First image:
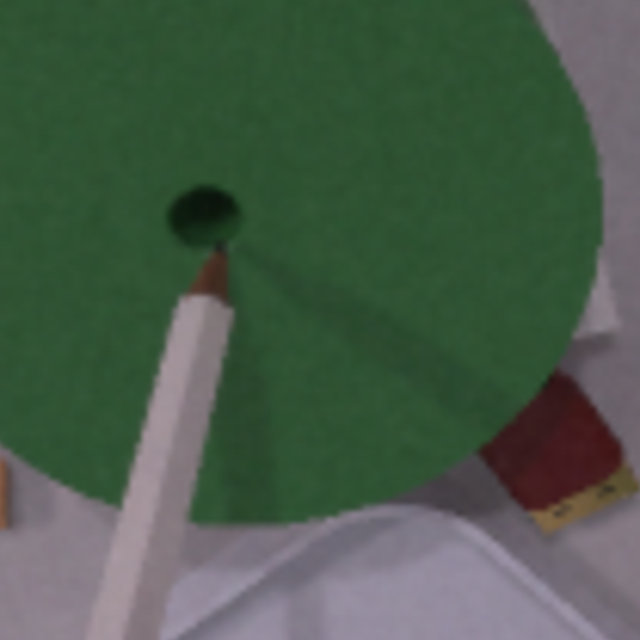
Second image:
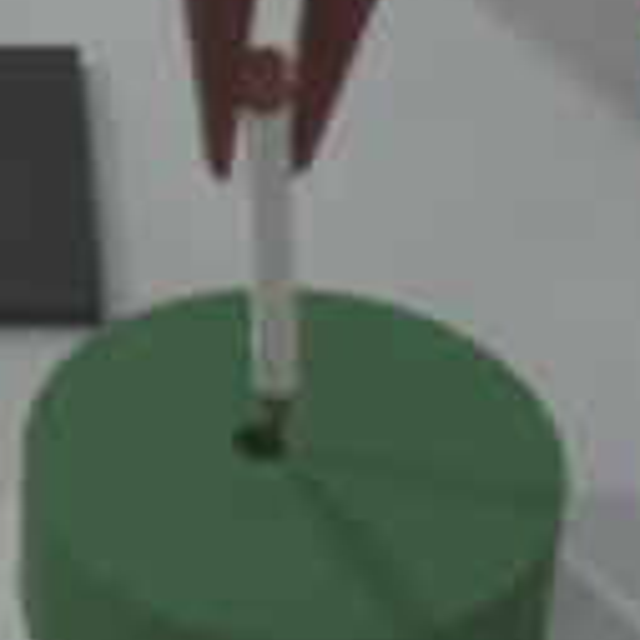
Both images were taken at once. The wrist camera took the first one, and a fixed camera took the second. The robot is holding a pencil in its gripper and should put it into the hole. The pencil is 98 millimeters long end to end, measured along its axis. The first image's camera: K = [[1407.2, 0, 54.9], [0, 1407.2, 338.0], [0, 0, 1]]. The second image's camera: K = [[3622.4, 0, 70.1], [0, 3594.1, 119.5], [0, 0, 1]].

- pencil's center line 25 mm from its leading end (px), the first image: (193, 358)
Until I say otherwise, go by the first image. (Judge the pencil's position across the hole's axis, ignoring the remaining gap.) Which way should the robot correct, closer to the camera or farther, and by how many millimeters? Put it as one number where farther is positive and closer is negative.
-2.4 mm
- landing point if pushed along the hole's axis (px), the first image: (222, 237)
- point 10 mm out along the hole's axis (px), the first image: (205, 257)
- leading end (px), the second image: (278, 440)
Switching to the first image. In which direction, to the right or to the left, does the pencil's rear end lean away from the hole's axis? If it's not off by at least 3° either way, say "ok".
left
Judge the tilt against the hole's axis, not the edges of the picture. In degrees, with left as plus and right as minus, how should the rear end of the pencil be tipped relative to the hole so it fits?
-8.4°
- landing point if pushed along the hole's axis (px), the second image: (278, 445)
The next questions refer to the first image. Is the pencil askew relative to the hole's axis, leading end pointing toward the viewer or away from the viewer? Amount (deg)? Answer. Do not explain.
toward, 7.8°
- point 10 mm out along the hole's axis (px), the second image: (264, 397)
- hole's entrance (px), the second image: (261, 439)
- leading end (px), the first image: (222, 241)
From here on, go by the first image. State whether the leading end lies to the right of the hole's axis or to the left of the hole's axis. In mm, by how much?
right, 2.3 mm
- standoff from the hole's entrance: 1.2 mm
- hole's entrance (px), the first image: (205, 221)
